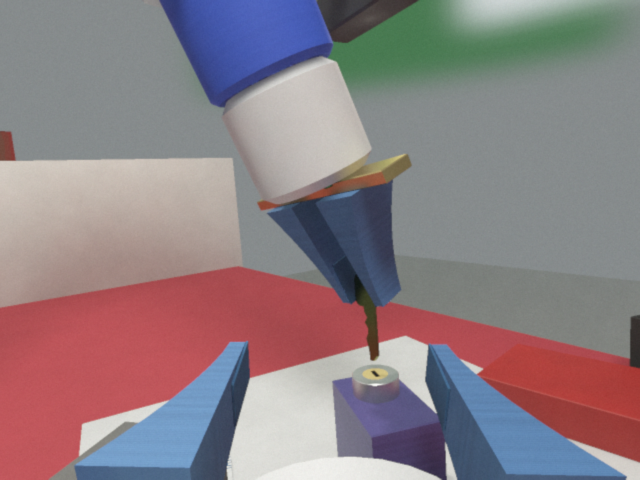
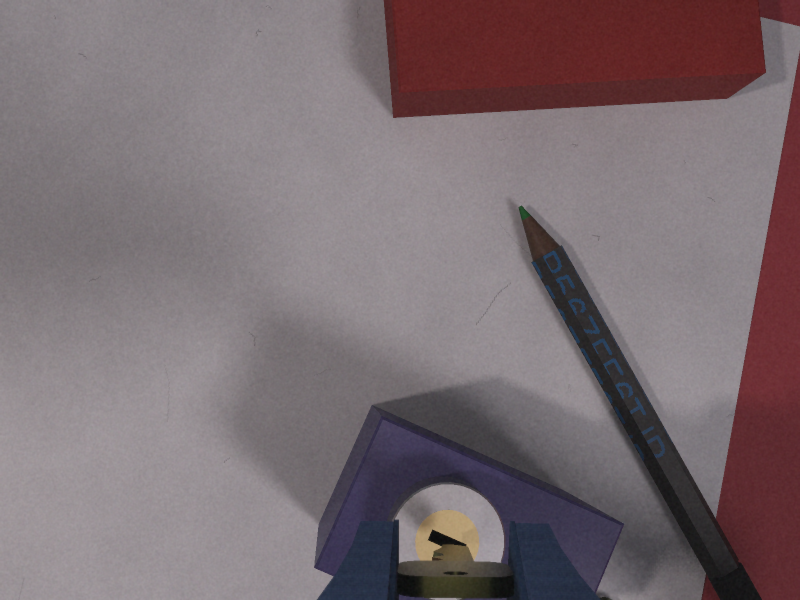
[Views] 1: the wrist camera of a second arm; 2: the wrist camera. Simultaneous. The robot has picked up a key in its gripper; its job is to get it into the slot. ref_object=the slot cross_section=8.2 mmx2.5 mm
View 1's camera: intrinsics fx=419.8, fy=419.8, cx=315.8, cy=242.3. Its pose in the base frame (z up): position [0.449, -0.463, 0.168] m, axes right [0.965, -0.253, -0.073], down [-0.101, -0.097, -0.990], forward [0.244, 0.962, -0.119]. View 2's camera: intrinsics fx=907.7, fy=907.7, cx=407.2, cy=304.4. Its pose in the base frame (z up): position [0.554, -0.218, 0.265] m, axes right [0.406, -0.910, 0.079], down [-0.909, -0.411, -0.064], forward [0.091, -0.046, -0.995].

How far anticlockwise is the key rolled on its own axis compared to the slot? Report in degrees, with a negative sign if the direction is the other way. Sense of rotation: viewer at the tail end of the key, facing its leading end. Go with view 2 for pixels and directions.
+23
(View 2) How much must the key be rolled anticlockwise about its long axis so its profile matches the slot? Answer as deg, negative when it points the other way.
-23
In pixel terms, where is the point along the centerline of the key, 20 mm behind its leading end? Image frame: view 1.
(370, 323)
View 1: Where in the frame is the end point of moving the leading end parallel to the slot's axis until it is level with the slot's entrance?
(374, 373)
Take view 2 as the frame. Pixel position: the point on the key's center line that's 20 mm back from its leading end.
(451, 563)
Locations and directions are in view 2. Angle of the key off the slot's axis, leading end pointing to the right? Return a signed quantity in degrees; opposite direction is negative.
+6
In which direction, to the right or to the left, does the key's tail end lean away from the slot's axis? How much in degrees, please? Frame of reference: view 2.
left, 6 degrees
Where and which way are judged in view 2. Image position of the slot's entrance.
(447, 542)
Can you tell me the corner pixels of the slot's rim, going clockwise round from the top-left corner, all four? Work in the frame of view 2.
(432, 529), (466, 544), (462, 555), (427, 540)
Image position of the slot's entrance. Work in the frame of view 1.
(375, 373)
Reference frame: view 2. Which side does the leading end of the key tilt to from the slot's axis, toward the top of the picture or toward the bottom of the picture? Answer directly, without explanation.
down
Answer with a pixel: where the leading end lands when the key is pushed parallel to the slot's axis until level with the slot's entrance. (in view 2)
(443, 543)
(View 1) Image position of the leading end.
(373, 360)
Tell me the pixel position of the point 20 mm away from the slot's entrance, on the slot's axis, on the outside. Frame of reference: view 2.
(459, 562)
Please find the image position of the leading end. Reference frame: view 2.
(448, 550)
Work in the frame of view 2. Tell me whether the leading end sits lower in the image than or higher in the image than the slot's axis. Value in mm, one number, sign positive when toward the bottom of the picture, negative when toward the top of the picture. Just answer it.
+0.1
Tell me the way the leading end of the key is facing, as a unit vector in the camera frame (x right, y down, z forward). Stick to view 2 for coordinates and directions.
[0.02, 0.15, 0.99]
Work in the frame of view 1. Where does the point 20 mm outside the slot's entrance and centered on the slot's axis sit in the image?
(373, 338)
